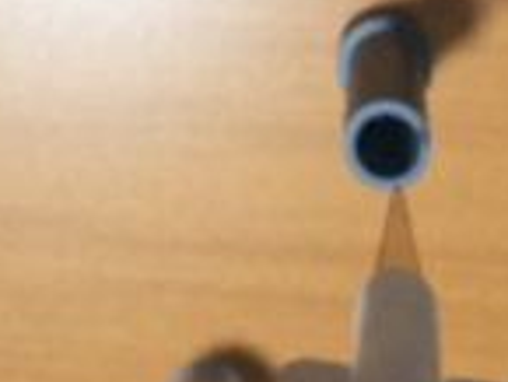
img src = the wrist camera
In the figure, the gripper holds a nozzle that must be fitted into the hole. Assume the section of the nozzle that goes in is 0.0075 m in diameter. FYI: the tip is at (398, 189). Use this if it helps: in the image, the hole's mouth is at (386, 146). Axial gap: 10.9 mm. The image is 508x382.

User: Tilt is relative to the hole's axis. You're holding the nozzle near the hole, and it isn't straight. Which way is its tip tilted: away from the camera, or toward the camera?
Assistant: away

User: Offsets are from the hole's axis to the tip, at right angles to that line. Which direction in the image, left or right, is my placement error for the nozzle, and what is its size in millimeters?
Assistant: Right, 1.5 mm

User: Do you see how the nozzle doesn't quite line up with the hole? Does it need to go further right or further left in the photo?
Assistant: It needs to go further left.

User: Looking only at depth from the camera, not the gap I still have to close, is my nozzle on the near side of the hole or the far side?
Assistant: It's on the far side.

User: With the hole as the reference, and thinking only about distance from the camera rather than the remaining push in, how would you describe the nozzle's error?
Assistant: Further from the camera than the target
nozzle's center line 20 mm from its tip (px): (397, 262)
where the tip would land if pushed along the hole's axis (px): (396, 153)
